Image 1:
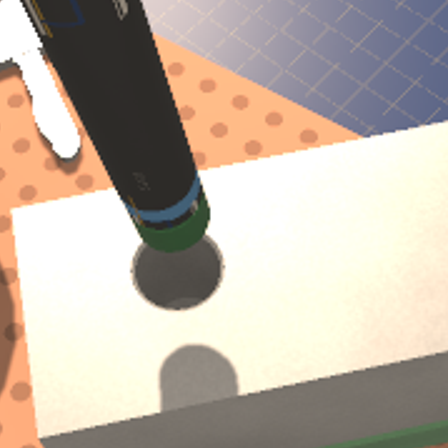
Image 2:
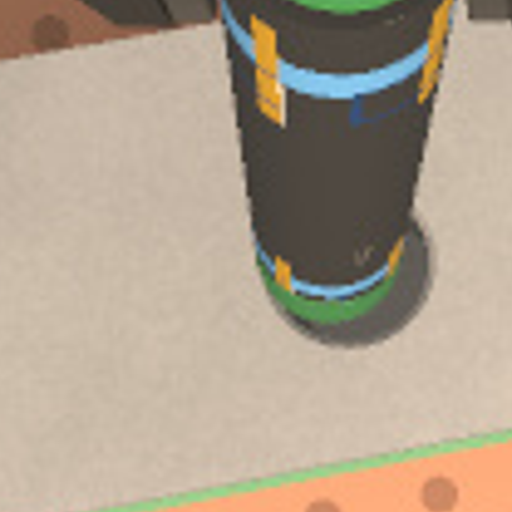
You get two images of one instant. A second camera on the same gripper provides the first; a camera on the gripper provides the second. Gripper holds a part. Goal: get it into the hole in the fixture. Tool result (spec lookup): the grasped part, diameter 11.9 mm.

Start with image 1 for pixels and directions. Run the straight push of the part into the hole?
No. Tilt the part's tail end 5.7° right and 5.2° farther from the camera, pivoting on its lower end. Then guide it straight in.
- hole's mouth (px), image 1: (177, 268)
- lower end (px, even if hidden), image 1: (173, 218)
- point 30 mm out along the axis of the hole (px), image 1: (163, 176)
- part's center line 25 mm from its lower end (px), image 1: (144, 148)
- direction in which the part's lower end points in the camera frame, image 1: [0.15, 0.47, 0.87]
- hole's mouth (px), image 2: (348, 261)
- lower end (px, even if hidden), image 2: (328, 253)
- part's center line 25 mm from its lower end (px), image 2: (331, 185)
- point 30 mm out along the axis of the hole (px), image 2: (320, 227)
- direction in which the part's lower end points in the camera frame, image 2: [-0.15, 0.15, 0.98]
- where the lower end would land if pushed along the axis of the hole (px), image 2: (343, 269)
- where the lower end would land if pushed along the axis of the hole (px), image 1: (180, 264)
